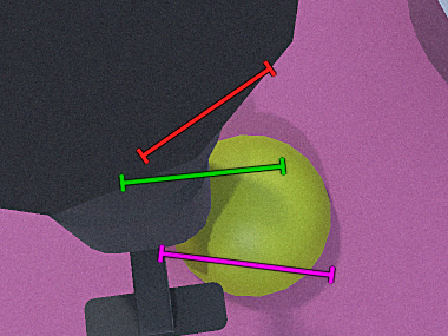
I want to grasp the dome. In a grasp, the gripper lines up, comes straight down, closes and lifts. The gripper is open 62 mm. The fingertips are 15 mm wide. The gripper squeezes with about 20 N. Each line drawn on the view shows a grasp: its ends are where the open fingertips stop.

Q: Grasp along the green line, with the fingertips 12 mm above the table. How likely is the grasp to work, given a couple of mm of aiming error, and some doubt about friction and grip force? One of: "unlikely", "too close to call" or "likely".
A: unlikely
